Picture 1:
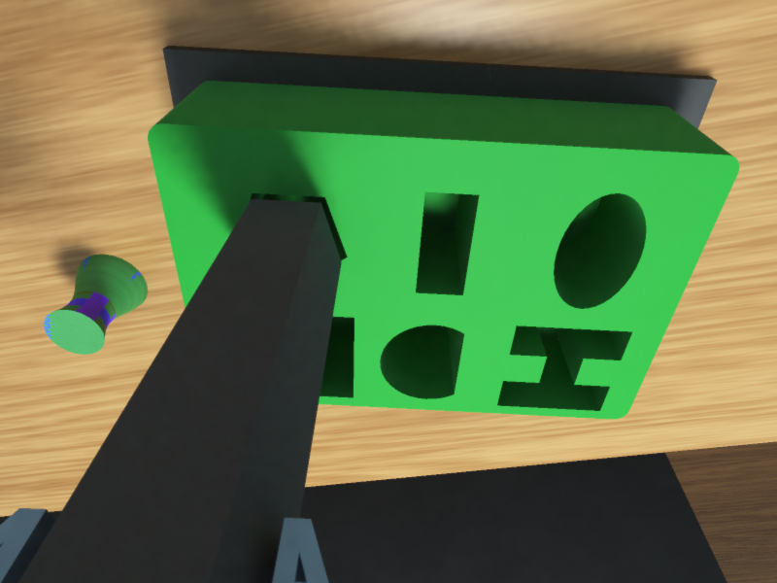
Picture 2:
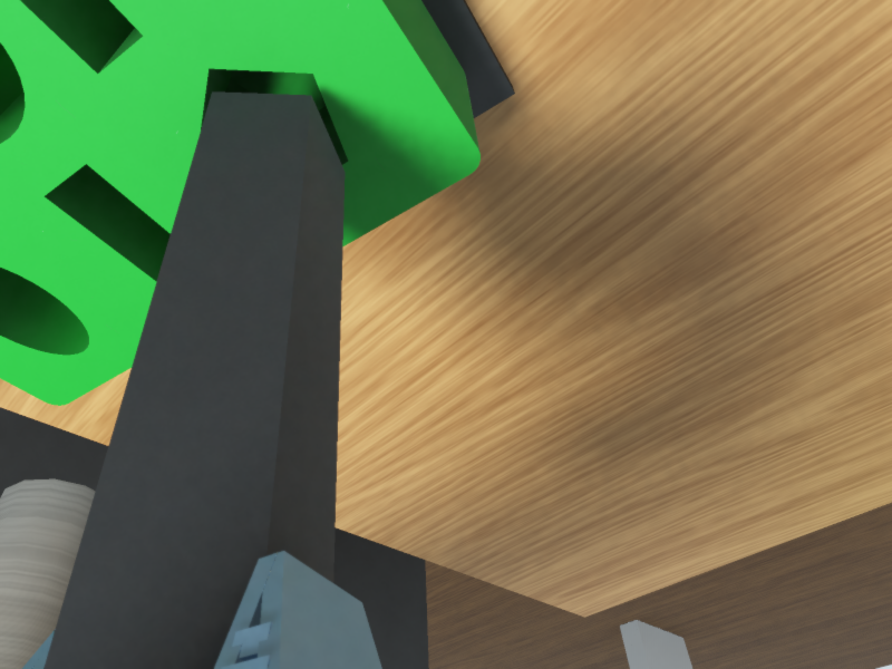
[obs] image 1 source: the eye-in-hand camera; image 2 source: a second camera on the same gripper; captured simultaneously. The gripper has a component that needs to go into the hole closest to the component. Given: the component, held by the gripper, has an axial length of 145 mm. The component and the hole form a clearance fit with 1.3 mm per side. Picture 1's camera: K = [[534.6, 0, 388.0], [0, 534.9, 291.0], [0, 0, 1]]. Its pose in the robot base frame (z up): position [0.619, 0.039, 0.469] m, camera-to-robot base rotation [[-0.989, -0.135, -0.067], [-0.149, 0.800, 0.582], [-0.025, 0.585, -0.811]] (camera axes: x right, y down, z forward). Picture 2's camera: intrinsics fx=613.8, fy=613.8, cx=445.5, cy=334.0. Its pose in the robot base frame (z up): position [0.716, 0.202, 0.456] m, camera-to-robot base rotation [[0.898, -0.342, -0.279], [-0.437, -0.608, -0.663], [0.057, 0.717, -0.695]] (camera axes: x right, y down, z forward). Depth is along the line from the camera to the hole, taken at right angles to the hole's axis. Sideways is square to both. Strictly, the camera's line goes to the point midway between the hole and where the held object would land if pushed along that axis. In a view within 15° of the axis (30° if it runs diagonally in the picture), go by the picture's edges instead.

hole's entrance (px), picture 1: (291, 238)
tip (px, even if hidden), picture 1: (288, 242)
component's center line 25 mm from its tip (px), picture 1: (276, 275)
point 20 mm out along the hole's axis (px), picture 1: (281, 268)
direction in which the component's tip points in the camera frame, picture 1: [0.00, -0.51, 0.86]
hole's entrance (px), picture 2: (270, 136)
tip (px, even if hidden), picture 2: (271, 148)
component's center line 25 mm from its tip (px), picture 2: (262, 207)
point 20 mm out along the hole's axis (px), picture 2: (259, 175)
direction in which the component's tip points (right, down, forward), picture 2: [-0.09, -0.77, 0.63]
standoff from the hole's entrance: 5 mm
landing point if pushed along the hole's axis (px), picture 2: (273, 139)
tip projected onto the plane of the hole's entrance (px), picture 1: (291, 235)
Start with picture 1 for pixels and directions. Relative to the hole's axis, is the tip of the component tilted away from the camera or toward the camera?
away
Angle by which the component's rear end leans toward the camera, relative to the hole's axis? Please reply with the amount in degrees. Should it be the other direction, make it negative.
5
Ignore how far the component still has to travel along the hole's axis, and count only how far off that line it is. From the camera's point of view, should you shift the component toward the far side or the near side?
The far side
